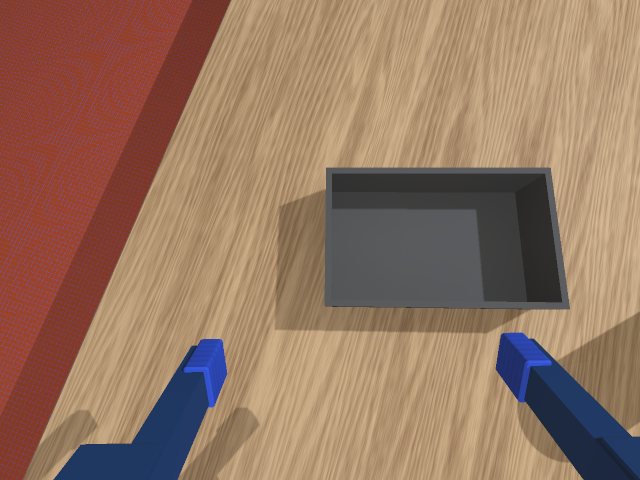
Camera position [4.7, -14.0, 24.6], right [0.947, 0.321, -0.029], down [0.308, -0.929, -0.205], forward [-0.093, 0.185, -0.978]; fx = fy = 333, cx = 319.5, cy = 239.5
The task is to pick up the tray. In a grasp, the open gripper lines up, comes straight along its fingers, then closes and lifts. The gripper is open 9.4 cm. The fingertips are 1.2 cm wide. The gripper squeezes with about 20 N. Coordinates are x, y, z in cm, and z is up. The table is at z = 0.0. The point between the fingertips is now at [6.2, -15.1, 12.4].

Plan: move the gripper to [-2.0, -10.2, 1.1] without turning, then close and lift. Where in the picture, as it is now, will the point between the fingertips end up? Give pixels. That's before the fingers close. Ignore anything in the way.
[258, 228]

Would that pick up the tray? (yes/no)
no
